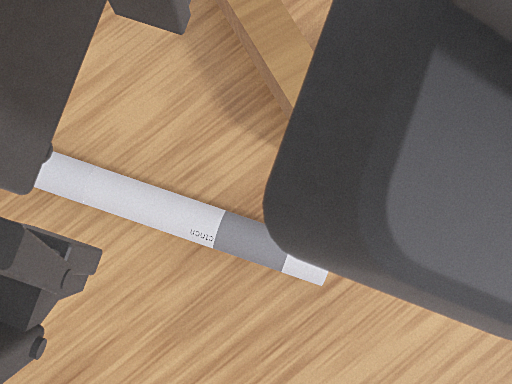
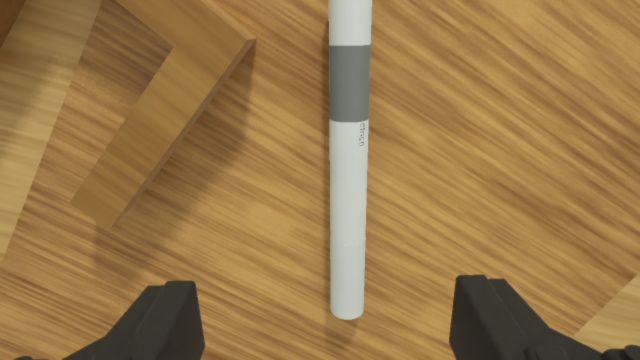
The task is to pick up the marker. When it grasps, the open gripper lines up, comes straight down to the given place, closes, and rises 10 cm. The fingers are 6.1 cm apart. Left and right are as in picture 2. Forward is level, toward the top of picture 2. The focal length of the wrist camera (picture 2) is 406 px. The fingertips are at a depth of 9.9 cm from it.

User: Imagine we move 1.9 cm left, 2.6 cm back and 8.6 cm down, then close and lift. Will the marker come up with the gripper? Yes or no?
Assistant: No

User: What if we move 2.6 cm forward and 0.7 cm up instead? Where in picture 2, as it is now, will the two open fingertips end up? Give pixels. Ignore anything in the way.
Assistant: [178, 236] and [476, 229]

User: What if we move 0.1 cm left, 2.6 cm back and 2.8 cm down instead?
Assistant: [229, 323] and [413, 319]

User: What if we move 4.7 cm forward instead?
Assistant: [177, 125] and [478, 118]
